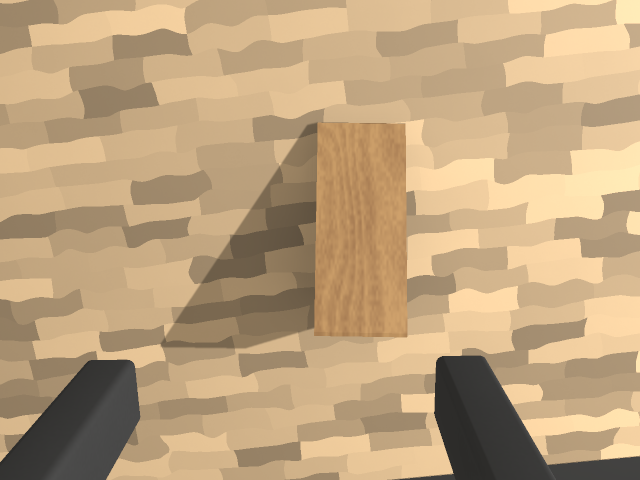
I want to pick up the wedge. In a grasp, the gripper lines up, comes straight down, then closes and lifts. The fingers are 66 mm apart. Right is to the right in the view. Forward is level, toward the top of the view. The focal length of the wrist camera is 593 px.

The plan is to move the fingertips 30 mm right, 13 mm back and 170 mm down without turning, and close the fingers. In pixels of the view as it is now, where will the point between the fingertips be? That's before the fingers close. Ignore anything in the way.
(368, 245)

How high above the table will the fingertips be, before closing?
12 mm

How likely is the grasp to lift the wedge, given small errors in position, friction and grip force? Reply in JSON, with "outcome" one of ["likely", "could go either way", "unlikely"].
{"outcome": "likely"}

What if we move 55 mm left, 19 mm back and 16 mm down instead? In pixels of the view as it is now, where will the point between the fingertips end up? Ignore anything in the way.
(79, 421)

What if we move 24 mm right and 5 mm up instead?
(398, 399)

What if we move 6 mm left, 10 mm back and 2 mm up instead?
(257, 432)

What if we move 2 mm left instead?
(277, 386)
